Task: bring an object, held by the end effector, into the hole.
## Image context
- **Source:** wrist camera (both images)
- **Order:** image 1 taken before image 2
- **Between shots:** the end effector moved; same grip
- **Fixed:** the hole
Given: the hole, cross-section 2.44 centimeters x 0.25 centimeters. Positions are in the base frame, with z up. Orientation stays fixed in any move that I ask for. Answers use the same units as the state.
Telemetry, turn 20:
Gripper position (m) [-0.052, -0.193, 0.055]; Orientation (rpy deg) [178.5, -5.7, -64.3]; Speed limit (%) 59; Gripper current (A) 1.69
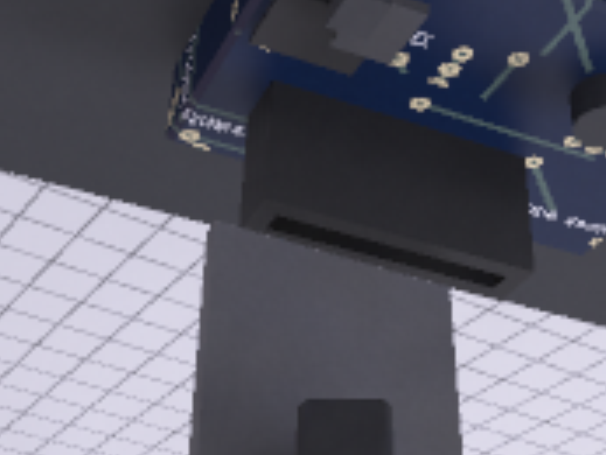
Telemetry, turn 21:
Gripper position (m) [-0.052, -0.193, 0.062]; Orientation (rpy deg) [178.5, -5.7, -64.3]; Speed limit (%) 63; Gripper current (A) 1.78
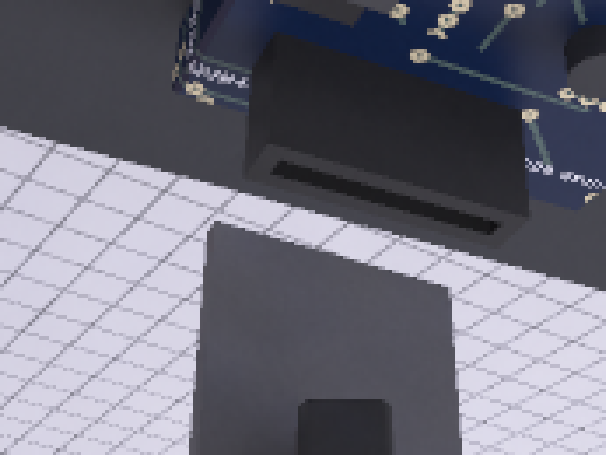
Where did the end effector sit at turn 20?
[-0.052, -0.193, 0.055]
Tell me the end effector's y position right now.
-0.193
